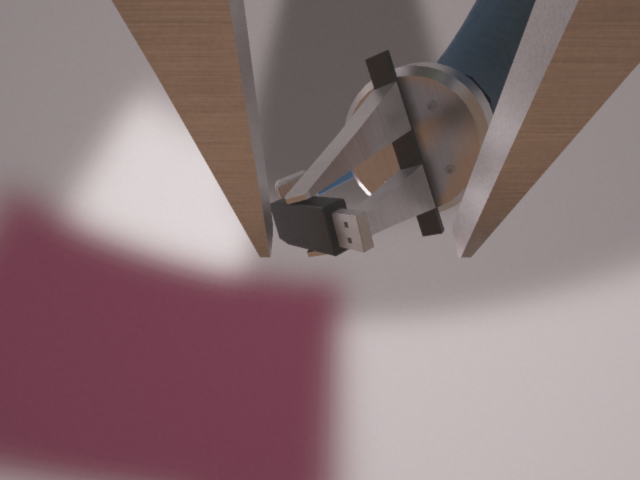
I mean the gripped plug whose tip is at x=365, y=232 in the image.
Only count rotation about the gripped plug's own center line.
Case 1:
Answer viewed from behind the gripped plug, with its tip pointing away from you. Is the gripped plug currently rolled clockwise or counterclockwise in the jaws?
counterclockwise
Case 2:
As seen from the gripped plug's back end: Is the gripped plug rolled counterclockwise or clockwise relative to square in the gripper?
counterclockwise
